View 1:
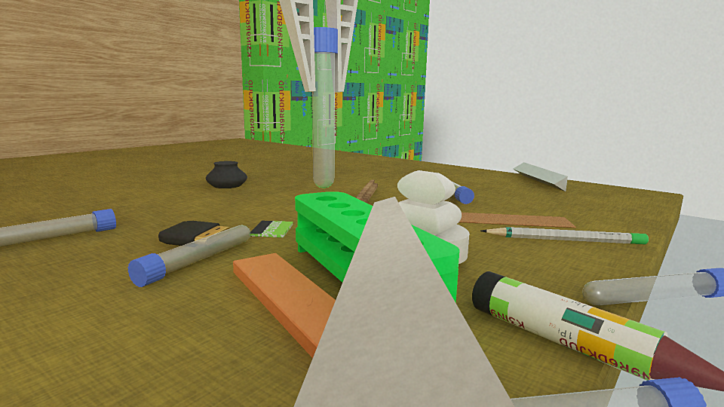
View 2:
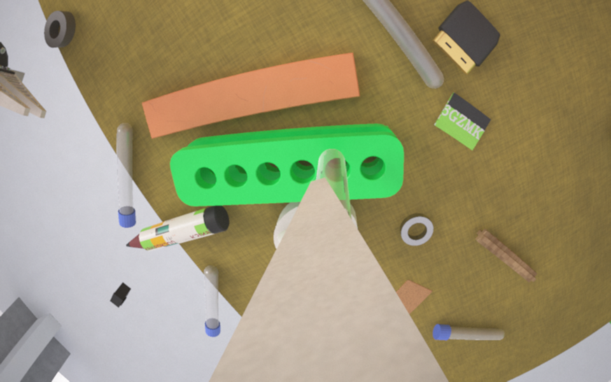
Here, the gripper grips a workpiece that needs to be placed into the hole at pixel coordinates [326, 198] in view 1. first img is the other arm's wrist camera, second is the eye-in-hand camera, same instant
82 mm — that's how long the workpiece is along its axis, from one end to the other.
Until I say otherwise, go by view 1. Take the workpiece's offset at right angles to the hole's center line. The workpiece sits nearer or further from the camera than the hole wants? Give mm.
Nearer, 22.6 mm.
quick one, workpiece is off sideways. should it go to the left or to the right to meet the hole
to the right
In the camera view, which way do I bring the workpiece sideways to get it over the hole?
To the right
